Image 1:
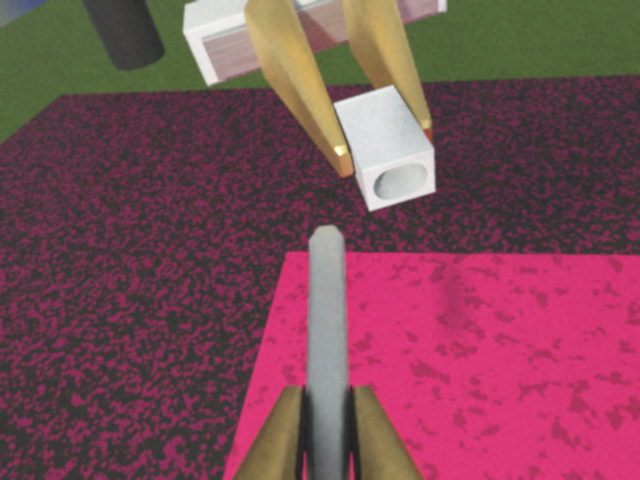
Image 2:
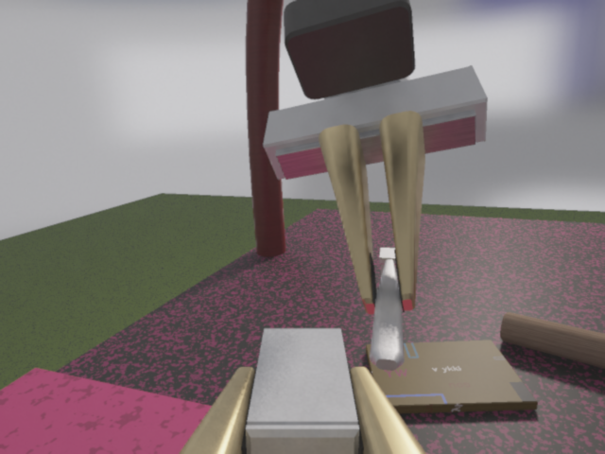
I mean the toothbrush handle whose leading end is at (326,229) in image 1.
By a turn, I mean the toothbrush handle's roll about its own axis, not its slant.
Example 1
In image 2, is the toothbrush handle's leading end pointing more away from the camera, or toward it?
Toward

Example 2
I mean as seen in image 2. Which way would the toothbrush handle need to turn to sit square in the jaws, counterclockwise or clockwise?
Counterclockwise

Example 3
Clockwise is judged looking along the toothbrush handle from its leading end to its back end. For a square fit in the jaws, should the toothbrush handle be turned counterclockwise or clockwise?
Counterclockwise
